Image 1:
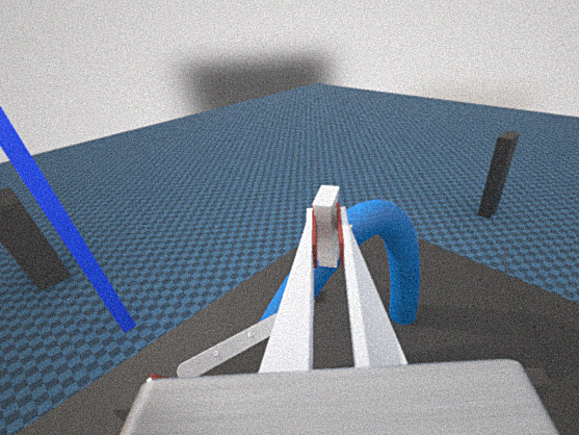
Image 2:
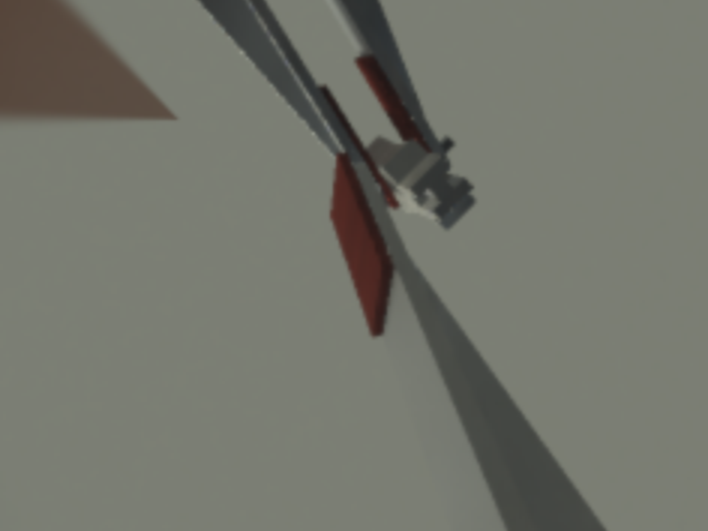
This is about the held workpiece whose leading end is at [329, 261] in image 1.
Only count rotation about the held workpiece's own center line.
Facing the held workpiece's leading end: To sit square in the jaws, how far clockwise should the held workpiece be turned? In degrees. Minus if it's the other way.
13

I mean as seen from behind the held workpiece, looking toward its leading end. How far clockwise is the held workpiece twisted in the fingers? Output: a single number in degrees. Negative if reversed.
13

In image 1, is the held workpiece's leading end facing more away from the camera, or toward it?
away
